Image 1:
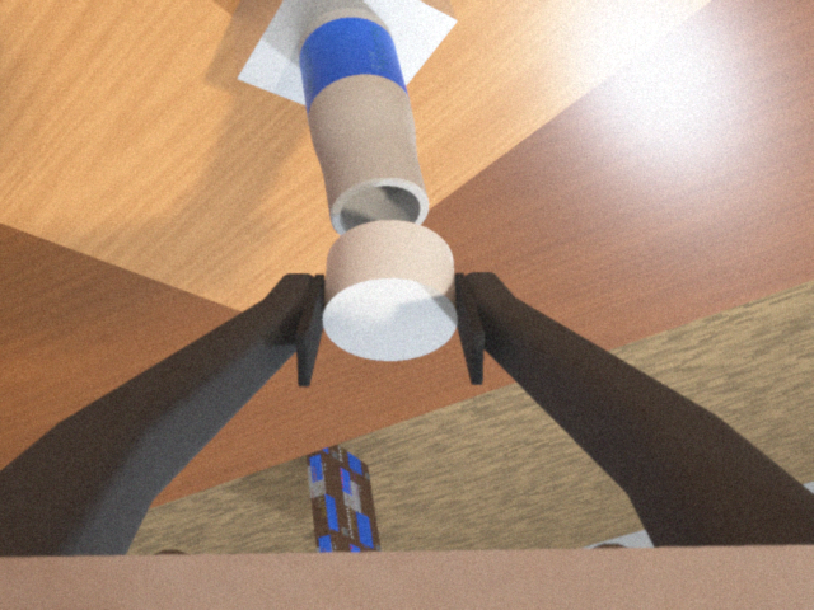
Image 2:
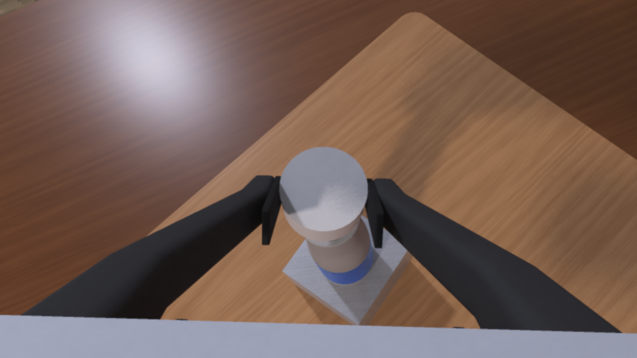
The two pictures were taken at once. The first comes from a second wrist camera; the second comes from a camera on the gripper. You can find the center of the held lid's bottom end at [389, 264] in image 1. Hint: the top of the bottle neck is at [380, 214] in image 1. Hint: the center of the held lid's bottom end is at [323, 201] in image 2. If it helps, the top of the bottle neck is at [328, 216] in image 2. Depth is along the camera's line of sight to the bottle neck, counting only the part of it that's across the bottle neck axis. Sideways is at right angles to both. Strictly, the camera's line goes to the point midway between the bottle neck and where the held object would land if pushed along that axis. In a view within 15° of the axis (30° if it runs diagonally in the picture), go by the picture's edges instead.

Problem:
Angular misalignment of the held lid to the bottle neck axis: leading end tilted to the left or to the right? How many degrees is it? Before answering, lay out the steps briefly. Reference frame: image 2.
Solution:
Leading end at [323, 201]
10 mm back along its center line: [323, 193]
If it were straight, that would be at [318, 190]
The difference has a component of 3.5 px to the right
At about 3.14 px/mm, that's 3.5 / 3.14 = 1.1 mm
Its rear end leans asin(1.1 / 10) = 6° that way, so its leading end points to the left
Answer: left, 6°
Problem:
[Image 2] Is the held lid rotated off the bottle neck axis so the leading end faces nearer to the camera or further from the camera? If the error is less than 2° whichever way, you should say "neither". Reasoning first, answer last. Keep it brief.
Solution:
Leading end at [323, 201]
10 mm back along its center line: [323, 193]
If it were straight, that would be at [318, 190]
The difference has a component of 4.1 px nearer to the camera
At about 2.87 px/mm, that's 4.1 / 2.87 = 1.4 mm
Its rear end leans asin(1.4 / 10) = 8° that way, so its leading end points further from the camera
Answer: further
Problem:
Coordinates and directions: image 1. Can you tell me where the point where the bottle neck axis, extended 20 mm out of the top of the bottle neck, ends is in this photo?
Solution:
[394, 285]
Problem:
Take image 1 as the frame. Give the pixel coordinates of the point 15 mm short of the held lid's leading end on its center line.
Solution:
[390, 319]
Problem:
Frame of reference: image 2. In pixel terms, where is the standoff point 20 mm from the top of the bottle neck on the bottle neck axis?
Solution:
[320, 196]
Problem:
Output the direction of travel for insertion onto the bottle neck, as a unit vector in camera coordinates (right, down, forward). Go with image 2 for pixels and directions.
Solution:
[0.15, 0.40, 0.90]
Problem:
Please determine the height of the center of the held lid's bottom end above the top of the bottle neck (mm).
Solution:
13.9 mm
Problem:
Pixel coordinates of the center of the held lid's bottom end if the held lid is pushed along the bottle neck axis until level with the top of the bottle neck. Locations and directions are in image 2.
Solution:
[328, 215]
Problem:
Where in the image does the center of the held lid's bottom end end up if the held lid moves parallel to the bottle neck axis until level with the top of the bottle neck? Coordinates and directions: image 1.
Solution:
[379, 215]
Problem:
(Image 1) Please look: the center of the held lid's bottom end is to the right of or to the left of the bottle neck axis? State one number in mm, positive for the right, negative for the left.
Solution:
-0.1
